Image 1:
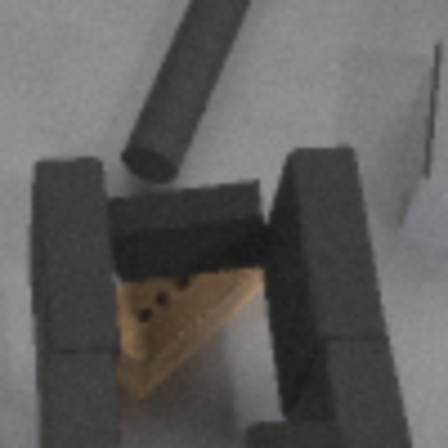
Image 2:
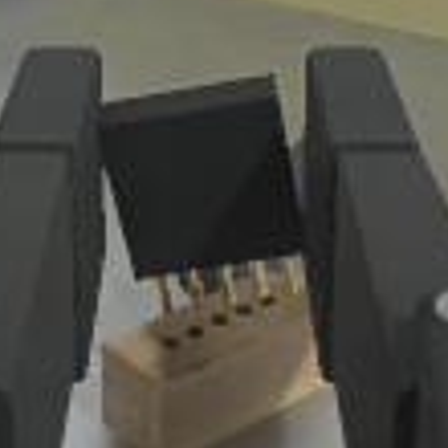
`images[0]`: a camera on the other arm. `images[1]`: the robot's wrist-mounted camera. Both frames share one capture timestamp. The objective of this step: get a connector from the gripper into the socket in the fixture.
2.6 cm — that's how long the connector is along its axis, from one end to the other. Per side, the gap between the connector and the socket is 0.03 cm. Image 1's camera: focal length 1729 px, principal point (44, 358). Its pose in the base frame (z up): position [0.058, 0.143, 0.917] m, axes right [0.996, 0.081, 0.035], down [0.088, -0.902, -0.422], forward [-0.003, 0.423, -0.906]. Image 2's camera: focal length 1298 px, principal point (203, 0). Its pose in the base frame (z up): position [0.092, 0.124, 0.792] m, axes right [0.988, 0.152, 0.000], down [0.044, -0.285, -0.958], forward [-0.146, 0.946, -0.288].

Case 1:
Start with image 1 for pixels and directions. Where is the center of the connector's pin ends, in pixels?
(193, 273)
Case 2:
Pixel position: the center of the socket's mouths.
(182, 282)
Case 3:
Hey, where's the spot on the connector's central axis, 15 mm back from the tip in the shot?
(186, 237)
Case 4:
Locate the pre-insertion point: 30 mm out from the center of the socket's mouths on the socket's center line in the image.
(210, 161)
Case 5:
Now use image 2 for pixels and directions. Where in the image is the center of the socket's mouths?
(219, 320)
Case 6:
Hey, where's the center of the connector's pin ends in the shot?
(230, 299)
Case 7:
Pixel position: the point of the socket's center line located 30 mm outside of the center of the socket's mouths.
(220, 63)
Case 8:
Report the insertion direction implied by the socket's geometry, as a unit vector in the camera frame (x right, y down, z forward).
[0.00, 0.96, 0.29]
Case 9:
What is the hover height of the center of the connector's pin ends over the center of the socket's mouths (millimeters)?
3
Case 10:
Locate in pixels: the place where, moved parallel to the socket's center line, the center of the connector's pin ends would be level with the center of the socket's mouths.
(230, 320)
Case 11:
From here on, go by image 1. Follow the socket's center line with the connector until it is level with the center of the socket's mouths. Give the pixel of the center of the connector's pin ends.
(191, 282)
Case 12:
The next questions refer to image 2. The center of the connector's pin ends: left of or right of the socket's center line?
right
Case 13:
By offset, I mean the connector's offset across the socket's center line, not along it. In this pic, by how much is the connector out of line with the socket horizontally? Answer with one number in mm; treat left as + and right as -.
-1 mm
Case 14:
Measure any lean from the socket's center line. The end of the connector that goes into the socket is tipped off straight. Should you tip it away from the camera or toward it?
toward
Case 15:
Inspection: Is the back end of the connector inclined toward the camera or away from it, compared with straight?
The back end is inclined 10° toward the camera.
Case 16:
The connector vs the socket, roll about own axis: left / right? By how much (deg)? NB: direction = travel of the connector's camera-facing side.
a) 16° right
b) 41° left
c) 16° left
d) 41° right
b
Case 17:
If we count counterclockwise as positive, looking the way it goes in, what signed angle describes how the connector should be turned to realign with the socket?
41°
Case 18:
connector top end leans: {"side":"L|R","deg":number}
{"side":"L","deg":11}
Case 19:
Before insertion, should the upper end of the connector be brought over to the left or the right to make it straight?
right
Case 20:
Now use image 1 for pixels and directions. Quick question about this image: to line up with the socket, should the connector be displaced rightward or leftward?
It should be displaced leftward.
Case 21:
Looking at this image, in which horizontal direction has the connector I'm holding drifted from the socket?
To the right.
